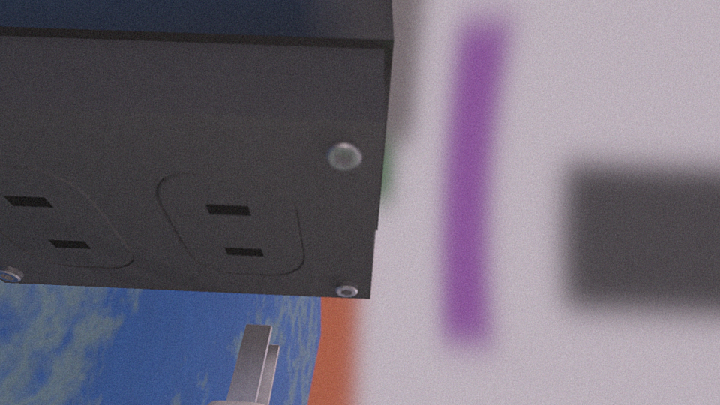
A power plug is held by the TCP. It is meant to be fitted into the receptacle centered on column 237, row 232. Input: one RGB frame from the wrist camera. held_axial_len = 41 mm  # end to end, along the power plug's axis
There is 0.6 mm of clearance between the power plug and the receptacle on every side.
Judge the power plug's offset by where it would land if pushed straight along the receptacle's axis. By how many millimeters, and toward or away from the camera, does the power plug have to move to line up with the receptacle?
38.4 mm toward the camera.
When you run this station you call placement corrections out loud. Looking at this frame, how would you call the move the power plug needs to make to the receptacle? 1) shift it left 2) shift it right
1
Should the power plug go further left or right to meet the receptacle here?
left
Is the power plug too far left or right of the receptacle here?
right
